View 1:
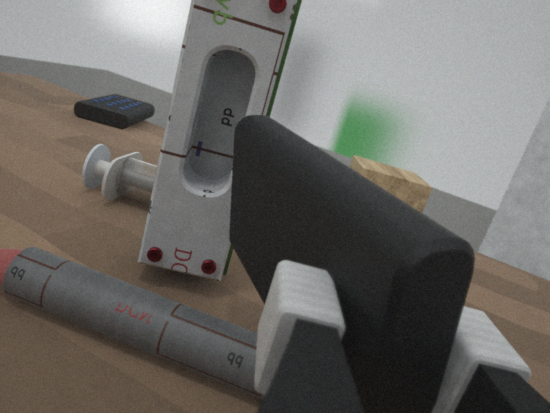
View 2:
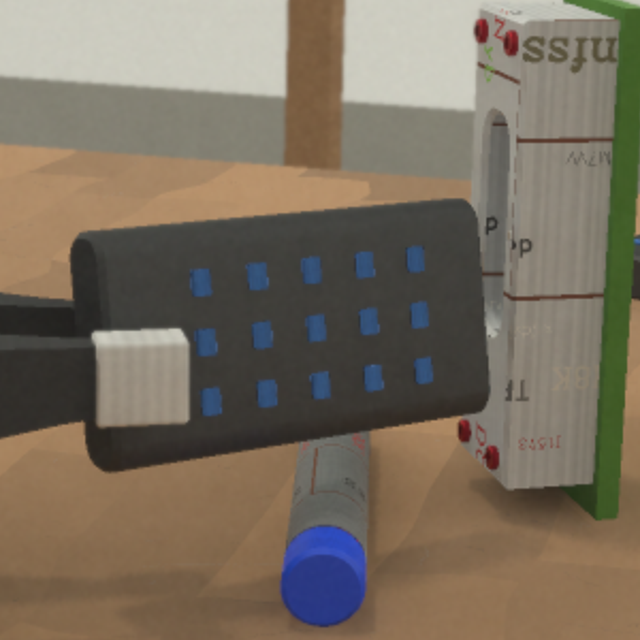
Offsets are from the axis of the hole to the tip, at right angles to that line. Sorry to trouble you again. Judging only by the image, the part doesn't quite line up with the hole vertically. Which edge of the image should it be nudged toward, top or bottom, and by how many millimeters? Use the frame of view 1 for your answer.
Top, 17.4 mm

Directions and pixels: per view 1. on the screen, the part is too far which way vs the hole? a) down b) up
a

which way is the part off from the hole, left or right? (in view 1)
right

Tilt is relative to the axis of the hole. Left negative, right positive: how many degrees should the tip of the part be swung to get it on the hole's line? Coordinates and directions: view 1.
17°

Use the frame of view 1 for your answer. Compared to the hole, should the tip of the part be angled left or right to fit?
Right.

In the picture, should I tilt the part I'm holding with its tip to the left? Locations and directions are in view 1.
No

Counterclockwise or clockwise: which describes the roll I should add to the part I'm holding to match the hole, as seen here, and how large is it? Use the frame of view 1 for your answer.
Clockwise, 12°.

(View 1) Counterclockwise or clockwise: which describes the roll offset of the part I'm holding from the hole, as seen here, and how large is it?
Counterclockwise, 12°.

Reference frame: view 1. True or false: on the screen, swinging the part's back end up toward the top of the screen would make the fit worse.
False

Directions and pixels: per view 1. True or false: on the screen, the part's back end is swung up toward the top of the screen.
False

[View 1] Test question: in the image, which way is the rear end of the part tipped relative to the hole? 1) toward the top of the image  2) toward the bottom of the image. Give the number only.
2

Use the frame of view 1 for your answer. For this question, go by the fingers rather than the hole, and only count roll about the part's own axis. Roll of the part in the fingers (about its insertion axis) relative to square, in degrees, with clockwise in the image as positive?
-12°

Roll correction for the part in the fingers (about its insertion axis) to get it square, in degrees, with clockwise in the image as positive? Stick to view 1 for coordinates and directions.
12°

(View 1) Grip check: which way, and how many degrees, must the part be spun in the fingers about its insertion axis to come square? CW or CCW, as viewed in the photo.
CW 12°
